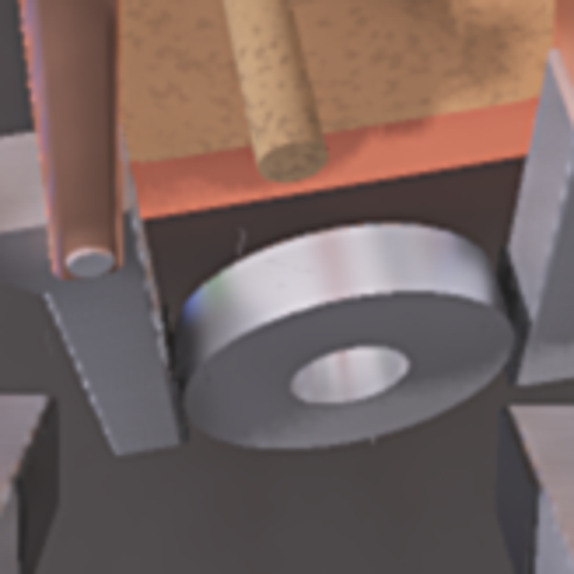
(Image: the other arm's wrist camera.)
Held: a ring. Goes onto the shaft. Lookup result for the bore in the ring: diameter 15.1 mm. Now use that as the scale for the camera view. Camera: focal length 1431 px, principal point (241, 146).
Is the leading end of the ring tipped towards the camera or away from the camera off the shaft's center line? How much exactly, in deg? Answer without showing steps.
0°

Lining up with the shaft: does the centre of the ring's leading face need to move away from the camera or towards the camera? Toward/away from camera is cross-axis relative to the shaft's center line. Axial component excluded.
away

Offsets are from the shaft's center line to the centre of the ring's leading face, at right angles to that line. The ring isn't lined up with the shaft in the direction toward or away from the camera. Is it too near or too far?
Too near
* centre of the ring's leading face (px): (334, 312)
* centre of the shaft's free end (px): (293, 162)
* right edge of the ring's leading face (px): (493, 275)
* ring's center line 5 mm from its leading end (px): (342, 346)
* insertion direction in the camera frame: [-0.16, -0.81, 0.57]
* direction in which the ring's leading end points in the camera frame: [-0.17, -0.81, 0.56]
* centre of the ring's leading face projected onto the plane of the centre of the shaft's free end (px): (294, 139)
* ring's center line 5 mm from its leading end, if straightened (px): (342, 346)
